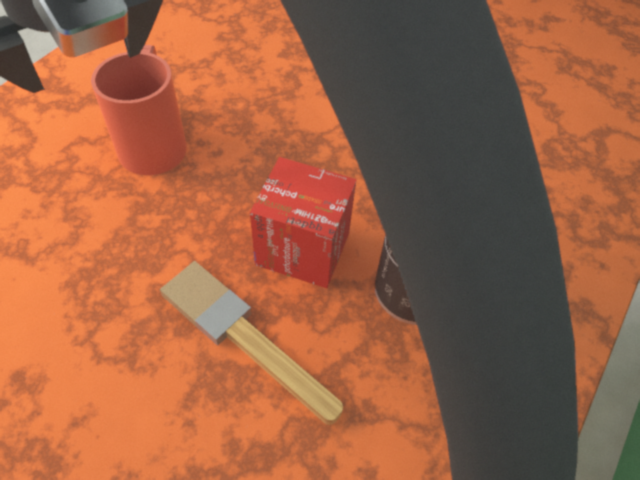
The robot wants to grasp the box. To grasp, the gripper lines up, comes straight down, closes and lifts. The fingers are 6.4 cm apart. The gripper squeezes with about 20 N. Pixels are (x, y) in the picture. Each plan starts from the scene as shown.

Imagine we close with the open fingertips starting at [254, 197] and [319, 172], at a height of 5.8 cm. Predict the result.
It slips out as the fingers close.

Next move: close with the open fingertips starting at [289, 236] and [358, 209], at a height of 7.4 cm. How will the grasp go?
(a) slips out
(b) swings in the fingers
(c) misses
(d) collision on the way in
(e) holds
a
